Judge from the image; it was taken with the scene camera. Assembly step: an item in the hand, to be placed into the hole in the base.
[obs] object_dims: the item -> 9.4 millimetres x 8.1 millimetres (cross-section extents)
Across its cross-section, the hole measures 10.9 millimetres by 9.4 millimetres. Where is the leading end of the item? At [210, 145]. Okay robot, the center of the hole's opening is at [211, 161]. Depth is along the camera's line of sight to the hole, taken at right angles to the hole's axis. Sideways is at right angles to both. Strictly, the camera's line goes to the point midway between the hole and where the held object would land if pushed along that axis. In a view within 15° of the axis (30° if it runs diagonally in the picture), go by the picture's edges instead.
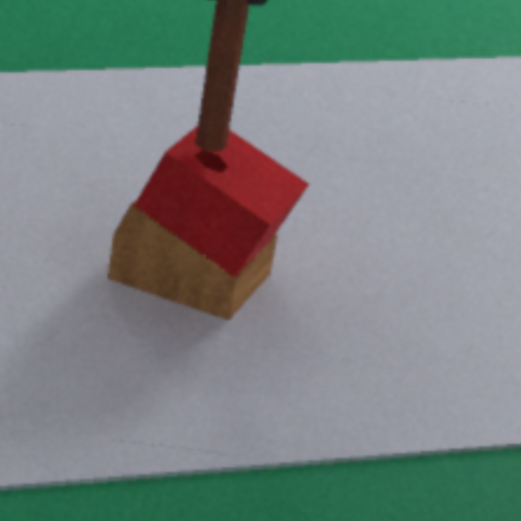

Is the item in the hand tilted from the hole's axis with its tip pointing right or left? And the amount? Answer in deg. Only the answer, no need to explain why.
Right, 21°

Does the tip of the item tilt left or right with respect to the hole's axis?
Right

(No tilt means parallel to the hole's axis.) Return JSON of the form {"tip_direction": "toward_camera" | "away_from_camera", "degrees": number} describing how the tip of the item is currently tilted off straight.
{"tip_direction": "toward_camera", "degrees": 4}

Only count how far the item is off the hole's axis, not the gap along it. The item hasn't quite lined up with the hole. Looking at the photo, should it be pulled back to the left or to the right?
It should be pulled back to the right.

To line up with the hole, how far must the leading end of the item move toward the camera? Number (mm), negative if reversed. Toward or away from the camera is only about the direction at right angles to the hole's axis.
+1

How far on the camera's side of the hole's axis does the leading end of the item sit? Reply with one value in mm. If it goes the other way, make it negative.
-1

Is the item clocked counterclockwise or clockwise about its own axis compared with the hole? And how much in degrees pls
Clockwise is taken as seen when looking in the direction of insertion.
Can't tell exactly from this view: probably between 29° clockwise and 5° counterclockwise. A closer look or another angle would help.
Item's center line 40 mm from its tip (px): [230, 16]
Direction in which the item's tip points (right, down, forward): [-0.05, 0.89, 0.45]
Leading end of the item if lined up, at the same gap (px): [217, 151]
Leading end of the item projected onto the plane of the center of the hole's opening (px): [204, 155]
